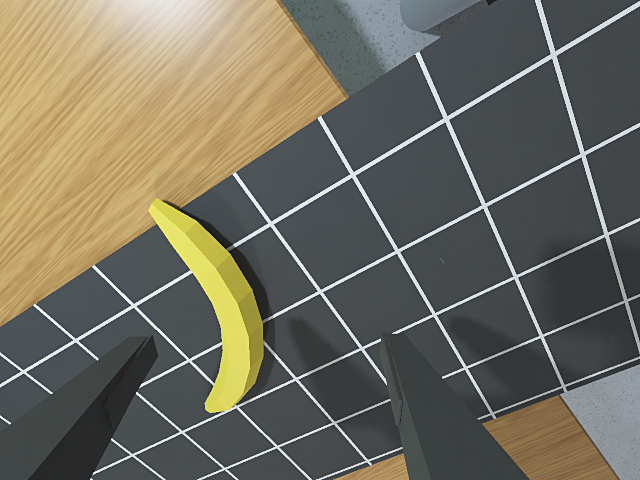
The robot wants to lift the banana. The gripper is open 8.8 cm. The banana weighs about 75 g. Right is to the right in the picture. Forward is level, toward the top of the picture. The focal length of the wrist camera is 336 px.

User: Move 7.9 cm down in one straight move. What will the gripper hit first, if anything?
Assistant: The banana
